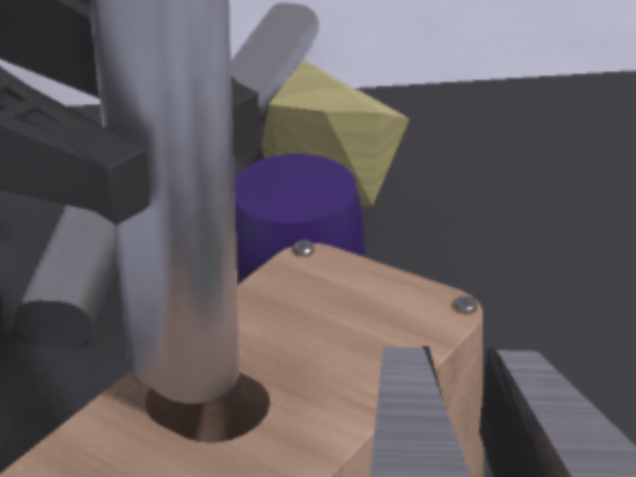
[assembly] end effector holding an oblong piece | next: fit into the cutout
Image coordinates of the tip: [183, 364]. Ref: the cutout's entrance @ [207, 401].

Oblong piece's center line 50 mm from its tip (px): [170, 163]
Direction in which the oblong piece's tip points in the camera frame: [-0.01, 0.78, 0.62]
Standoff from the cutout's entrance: 7.6 mm
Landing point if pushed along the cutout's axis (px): [189, 391]

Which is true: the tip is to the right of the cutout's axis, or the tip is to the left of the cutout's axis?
Left

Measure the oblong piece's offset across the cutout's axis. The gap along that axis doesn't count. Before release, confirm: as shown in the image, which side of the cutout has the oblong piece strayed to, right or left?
Left

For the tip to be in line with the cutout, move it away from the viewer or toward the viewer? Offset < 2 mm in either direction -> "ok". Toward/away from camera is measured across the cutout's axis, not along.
Toward

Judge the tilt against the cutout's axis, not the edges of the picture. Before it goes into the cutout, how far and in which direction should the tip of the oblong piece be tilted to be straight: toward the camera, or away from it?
4° toward the camera

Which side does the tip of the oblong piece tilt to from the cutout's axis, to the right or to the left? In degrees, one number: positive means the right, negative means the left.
-6

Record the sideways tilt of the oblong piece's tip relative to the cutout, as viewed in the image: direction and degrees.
Left, 6°

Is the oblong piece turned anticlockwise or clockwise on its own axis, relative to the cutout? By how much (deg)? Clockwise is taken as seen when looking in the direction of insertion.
Clockwise, 5°

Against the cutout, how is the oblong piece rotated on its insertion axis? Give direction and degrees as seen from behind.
Clockwise 5°
